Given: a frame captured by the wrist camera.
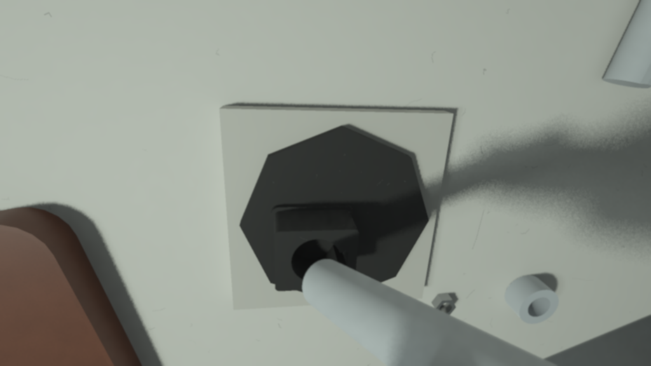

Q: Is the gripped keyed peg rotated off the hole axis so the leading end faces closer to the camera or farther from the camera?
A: Farther

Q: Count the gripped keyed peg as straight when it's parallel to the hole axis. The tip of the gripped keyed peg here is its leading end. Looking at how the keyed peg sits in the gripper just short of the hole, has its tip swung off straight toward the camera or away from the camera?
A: Its tip has swung 14° away from the camera.

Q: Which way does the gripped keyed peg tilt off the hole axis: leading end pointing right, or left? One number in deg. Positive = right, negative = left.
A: -24

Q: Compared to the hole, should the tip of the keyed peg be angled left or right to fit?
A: Right.

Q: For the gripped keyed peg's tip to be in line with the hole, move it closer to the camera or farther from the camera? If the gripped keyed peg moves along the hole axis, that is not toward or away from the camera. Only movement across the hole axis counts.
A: Closer

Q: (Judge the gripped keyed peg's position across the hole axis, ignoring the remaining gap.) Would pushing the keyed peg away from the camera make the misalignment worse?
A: Yes

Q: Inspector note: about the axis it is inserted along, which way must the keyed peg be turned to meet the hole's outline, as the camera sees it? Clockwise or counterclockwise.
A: clockwise
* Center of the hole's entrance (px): [316, 261]
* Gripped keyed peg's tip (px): [324, 283]
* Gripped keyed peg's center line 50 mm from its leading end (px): [405, 333]
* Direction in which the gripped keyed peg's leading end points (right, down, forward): [-0.49, -0.03, 0.87]
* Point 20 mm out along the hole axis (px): [321, 288]
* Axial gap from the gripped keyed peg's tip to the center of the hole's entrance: 15.8 mm
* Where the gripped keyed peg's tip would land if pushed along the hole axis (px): [320, 262]
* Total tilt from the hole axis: 28 deg
